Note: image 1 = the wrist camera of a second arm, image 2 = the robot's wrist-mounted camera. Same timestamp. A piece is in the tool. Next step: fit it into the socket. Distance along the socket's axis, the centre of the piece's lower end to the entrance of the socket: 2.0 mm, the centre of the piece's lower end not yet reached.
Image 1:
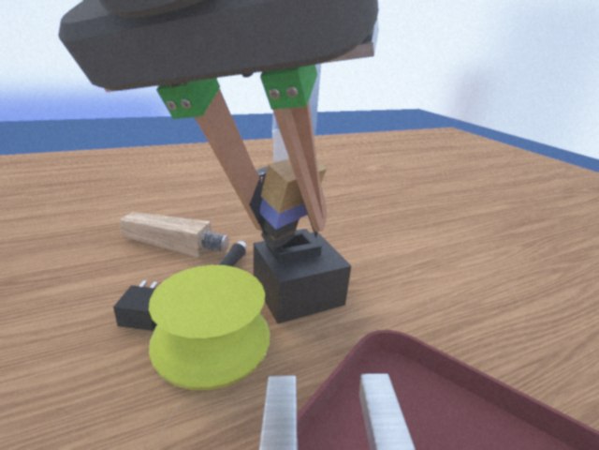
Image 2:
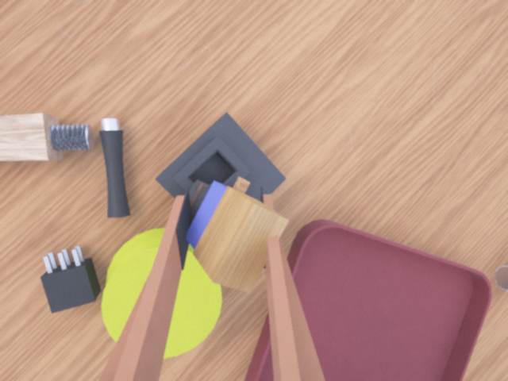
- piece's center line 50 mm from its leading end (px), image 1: [291, 189]
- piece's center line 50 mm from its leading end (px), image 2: [233, 232]
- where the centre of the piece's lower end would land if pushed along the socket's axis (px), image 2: [195, 196]
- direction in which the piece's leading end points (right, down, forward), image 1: [-0.25, 0.70, 0.67]
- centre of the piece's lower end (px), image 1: [275, 242]
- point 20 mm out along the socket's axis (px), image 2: [217, 177]

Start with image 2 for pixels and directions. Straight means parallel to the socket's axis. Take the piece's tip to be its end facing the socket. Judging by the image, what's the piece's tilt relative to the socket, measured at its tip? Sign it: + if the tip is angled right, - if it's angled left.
-14.8°

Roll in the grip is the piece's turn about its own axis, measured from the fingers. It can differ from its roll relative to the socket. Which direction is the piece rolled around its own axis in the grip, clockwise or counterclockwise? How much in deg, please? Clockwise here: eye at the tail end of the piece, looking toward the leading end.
clockwise, 32.2°

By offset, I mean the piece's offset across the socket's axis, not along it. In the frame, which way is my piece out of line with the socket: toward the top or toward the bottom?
bottom

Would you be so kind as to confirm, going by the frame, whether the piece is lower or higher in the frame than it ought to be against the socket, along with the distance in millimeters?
Lower, 12 mm

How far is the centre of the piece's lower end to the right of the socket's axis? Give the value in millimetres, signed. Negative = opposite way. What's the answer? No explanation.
-10

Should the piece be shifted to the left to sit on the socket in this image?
No
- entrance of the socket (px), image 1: [293, 240]
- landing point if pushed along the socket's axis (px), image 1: [275, 244]

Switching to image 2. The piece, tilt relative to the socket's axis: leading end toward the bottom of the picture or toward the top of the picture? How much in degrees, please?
up, 11.0°

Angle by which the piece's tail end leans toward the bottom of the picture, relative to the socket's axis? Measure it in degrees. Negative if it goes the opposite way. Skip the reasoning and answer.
11.0
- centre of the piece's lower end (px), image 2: [195, 197]
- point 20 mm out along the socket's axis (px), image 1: [295, 216]
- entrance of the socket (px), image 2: [213, 174]

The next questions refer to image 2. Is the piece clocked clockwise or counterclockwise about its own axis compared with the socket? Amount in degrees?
counterclockwise, 19.7°

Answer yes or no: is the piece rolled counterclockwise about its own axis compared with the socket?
yes

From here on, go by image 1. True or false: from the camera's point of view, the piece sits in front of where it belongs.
True

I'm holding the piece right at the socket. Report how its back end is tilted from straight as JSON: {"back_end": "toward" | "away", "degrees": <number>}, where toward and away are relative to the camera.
{"back_end": "toward", "degrees": 15.4}
